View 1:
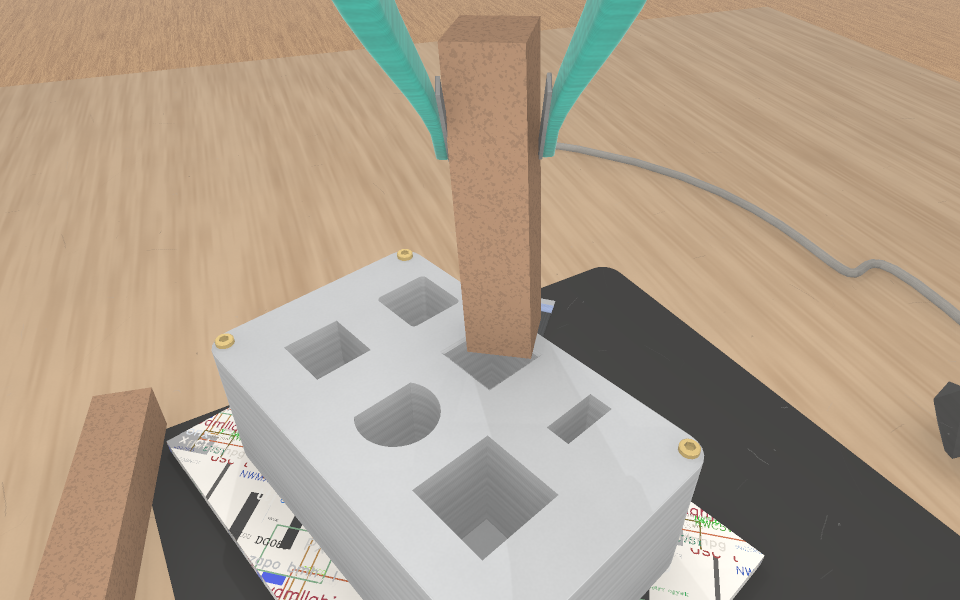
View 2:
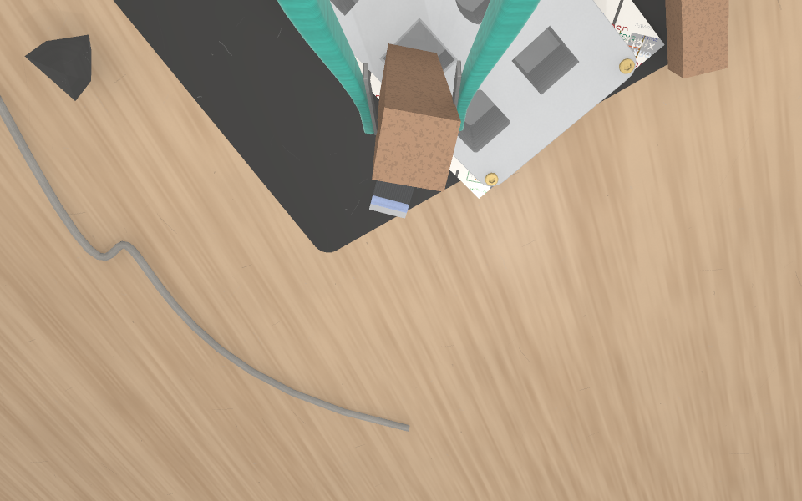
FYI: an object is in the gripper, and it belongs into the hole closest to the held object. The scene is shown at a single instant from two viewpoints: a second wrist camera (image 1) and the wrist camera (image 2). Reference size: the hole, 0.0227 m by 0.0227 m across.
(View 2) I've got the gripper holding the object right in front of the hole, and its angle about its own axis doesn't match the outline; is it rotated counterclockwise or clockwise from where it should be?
It's rotated 34° counterclockwise from where it should be.

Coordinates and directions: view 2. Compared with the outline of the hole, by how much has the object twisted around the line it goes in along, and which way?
Anticlockwise, 34°.

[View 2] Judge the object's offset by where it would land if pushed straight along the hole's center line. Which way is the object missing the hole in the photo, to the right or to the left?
It's missing it to the left.

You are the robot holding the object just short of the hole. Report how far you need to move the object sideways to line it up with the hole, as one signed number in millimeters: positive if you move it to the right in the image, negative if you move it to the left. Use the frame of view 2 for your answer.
+4.7 mm

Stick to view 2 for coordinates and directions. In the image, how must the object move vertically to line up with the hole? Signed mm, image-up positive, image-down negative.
+5.0 mm

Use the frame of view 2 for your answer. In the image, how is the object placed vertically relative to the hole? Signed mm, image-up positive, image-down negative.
-5.0 mm

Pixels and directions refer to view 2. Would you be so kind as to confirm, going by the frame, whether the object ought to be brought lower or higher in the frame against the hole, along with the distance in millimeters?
Higher, 5.0 mm

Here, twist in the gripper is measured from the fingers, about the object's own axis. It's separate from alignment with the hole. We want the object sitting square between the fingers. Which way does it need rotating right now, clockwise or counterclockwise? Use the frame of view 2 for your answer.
It needs rotating counterclockwise, by 13°.

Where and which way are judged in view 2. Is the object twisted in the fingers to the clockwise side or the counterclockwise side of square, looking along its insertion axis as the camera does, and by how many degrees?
the clockwise side, 13 degrees

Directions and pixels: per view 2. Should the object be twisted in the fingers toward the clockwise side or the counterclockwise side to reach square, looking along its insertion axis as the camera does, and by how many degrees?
the counterclockwise side, 13 degrees

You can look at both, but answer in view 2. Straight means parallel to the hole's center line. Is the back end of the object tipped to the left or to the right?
right
